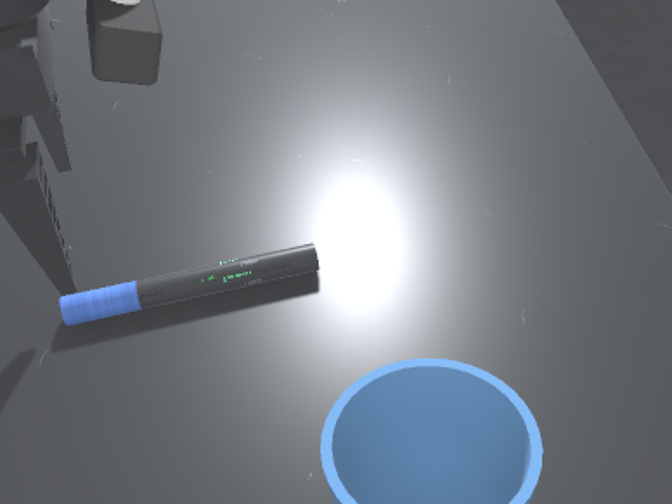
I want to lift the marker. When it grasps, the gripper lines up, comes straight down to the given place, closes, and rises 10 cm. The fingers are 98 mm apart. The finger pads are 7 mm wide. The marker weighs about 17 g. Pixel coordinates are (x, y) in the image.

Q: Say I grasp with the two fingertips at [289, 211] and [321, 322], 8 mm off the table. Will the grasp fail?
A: No.
